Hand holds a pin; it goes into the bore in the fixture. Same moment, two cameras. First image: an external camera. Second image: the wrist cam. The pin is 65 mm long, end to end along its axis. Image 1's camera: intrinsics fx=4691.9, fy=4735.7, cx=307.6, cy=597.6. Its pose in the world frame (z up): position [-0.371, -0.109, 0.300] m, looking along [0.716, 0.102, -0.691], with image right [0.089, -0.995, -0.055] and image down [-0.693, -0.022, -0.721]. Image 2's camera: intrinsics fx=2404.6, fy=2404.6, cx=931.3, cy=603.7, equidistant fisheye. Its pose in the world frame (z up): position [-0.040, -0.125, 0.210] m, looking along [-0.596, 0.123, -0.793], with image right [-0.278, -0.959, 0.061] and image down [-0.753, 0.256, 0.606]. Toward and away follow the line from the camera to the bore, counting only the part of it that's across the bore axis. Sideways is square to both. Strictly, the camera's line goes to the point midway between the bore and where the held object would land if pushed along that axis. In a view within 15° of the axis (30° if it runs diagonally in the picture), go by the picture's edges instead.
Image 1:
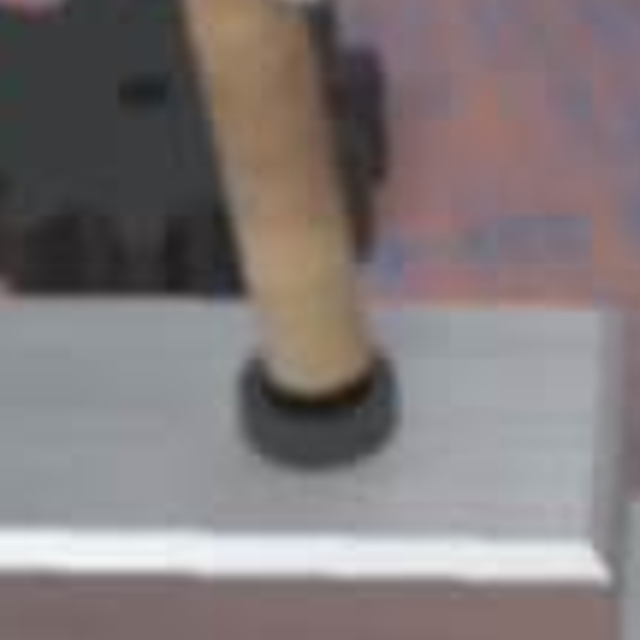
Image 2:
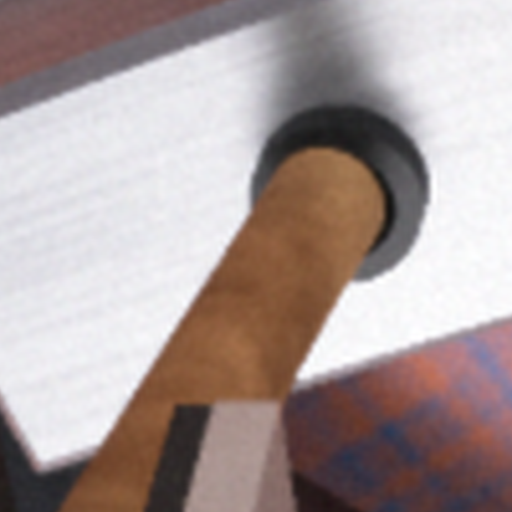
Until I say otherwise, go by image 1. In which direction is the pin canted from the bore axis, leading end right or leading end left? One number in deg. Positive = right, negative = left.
7
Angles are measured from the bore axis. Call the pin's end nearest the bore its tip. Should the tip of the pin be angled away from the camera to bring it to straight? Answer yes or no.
yes
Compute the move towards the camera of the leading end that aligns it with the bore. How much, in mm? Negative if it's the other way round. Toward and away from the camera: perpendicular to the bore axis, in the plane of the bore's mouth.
1.2
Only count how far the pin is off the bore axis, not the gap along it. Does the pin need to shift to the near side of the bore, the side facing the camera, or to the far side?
near
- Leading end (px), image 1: (322, 368)
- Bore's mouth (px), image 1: (316, 384)
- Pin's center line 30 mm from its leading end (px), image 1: (251, 41)
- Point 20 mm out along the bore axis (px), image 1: (302, 177)
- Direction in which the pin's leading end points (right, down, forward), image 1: [0.17, 0.75, 0.64]
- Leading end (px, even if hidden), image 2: (331, 194)
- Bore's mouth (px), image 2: (335, 207)
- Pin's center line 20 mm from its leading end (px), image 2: (241, 343)
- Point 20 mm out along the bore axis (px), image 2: (287, 359)
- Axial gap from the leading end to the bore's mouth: 0.5 mm
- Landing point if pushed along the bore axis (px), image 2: (332, 191)
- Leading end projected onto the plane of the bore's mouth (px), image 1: (322, 373)
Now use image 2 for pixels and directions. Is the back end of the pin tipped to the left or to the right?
left
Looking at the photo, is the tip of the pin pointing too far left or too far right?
It's pointing too far right.
